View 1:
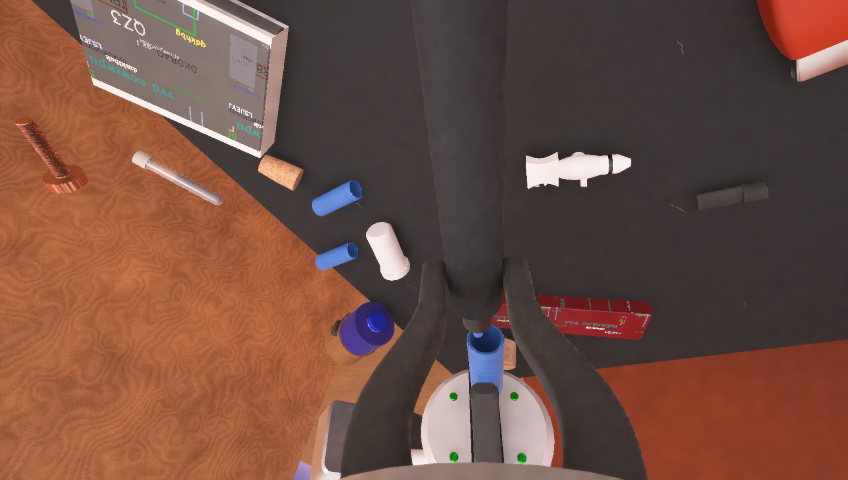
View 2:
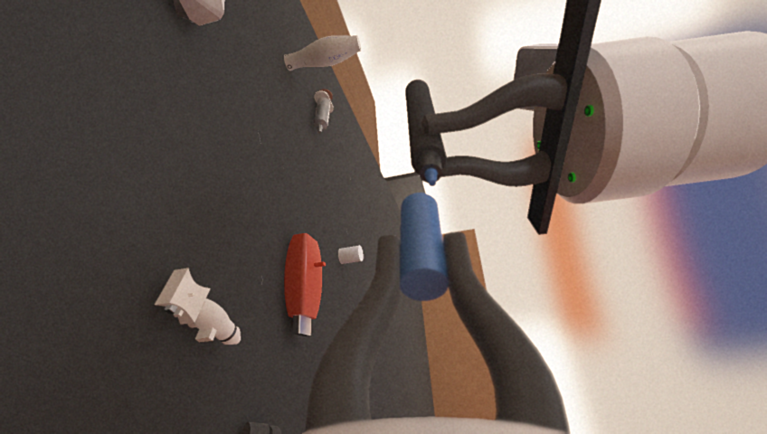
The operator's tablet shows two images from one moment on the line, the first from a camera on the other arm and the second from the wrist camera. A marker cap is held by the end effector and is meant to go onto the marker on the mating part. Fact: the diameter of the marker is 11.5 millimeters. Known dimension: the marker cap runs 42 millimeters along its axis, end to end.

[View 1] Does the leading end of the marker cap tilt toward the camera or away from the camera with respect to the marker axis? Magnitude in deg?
Toward, 1 deg

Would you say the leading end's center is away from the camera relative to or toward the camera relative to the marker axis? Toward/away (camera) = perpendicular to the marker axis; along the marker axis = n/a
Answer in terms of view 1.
Away

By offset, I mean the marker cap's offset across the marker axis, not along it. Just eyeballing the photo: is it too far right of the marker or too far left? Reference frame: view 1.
It's too far right.

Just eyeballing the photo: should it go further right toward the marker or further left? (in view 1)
It should go further left.
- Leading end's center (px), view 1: [485, 338]
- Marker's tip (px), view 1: [478, 333]
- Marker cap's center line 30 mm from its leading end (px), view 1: [486, 372]
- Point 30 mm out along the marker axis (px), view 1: [480, 373]
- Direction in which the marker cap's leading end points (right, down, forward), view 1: [-0.13, -0.72, -0.68]
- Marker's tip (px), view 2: [432, 183]
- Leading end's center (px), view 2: [419, 207]
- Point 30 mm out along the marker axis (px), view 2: [439, 226]
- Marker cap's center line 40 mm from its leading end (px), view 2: [423, 281]
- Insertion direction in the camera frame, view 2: [0.02, -0.61, 0.79]
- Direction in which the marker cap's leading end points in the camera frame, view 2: [0.05, -0.61, 0.79]
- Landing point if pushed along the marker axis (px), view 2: [417, 190]
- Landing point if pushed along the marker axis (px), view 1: [484, 319]

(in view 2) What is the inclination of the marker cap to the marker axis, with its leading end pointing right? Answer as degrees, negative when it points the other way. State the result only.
1

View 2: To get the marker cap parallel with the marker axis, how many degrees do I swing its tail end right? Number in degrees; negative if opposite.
1
